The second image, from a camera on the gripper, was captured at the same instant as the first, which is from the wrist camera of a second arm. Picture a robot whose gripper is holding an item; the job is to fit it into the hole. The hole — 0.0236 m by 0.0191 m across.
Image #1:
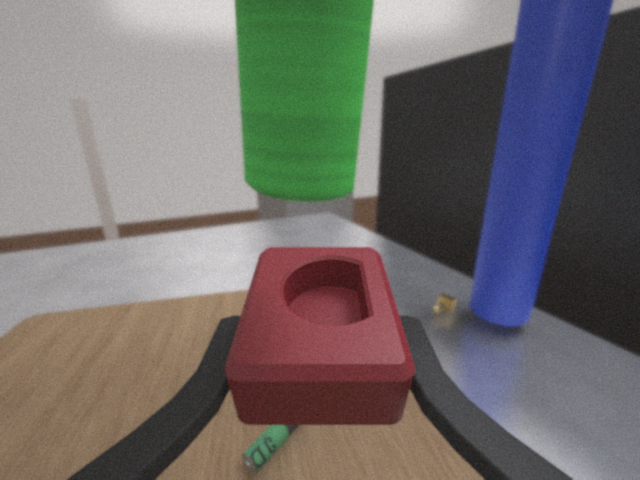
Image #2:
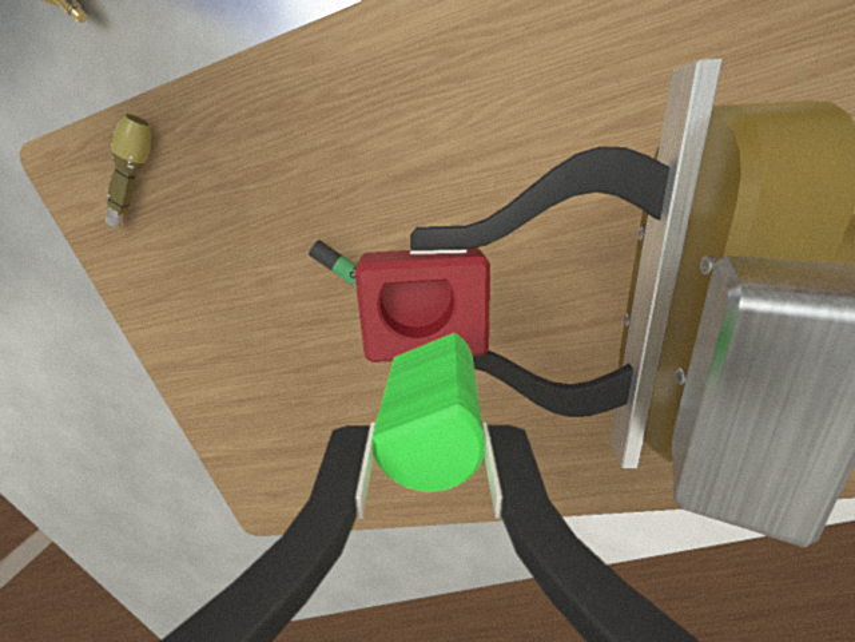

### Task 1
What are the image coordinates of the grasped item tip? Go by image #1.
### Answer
[302, 185]
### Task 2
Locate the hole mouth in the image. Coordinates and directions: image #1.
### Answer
[333, 285]
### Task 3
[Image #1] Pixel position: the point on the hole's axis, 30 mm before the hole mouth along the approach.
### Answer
[336, 158]
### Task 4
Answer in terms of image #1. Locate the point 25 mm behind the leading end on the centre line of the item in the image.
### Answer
[308, 18]
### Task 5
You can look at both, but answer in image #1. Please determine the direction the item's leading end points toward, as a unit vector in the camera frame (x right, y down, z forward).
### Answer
[-0.05, 0.90, 0.44]
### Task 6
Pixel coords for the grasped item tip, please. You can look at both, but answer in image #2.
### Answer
[433, 362]
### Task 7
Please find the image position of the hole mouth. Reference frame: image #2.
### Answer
[417, 305]
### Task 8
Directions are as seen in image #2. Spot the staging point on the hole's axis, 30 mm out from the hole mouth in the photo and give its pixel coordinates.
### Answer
[420, 349]
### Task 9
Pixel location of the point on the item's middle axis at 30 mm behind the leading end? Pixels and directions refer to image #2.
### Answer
[429, 431]
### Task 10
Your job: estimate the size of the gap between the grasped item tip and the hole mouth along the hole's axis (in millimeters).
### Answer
26.0 mm
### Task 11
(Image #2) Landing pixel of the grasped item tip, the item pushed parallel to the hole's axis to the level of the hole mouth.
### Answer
[428, 323]
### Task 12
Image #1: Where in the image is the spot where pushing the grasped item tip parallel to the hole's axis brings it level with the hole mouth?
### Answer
[306, 294]
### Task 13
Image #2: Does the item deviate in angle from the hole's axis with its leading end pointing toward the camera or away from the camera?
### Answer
Away
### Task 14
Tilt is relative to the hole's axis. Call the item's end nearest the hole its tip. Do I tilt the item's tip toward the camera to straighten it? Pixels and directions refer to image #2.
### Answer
Yes.
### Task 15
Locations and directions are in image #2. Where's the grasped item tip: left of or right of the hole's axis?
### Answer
Right
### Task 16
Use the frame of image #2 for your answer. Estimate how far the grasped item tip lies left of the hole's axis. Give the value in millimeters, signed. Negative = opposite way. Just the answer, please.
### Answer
-2.8
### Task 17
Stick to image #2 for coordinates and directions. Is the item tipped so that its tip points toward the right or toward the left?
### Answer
Its tip points toward the right.
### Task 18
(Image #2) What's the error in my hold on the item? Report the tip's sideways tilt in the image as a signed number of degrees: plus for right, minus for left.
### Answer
5°
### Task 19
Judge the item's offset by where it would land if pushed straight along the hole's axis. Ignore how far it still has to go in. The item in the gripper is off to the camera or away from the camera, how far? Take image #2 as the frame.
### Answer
Away from the camera, 6.4 mm.
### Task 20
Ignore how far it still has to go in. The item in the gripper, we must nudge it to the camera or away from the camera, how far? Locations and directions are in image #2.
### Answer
To the camera, 6.4 mm.
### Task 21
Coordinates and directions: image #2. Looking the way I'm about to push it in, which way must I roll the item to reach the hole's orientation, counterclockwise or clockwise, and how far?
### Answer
Clockwise, 22°.
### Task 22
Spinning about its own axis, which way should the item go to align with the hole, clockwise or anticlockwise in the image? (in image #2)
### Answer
It should go clockwise.
